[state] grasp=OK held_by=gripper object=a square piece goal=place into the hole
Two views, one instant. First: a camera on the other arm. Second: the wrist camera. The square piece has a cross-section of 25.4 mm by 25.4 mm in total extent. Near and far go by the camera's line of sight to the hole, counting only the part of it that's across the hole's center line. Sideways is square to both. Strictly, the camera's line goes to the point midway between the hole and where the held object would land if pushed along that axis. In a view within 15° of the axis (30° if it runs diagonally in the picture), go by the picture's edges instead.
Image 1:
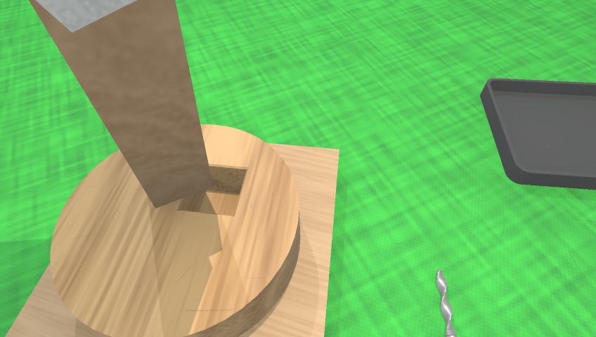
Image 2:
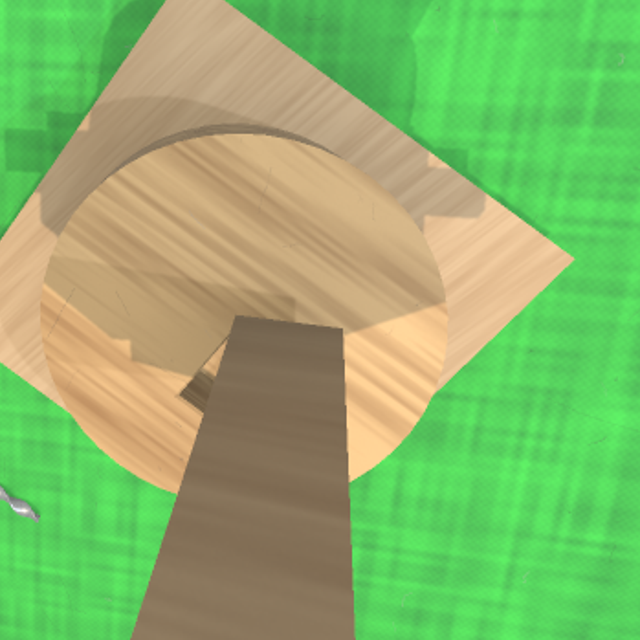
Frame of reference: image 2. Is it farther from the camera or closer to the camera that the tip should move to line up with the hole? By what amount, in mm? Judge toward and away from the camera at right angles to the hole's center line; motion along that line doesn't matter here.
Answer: Farther, 10.5 mm

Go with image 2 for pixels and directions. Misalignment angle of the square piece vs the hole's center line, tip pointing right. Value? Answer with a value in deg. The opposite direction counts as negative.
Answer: 11

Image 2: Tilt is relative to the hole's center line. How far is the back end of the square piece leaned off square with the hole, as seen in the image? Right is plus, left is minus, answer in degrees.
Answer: -11°

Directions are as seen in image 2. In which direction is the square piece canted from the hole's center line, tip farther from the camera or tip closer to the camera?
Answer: Closer

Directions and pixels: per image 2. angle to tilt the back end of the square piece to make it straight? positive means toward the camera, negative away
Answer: +2°
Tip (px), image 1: (175, 173)
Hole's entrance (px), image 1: (213, 187)
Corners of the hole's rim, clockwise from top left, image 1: (195, 163), (246, 168), (233, 214), (177, 208)
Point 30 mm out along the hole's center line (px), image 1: (196, 145)
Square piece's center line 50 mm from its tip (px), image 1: (146, 99)
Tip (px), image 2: (285, 366)
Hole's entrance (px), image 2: (244, 391)
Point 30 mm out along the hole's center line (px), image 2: (252, 461)
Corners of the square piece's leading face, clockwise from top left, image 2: (235, 314), (343, 328), (335, 419), (233, 401)
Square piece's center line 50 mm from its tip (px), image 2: (265, 516)
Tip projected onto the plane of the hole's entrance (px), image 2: (281, 351)
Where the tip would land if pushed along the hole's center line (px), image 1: (181, 184)

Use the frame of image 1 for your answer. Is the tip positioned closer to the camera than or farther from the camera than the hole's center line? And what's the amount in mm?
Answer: Farther, 9.3 mm

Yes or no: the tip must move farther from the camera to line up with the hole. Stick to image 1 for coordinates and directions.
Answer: No
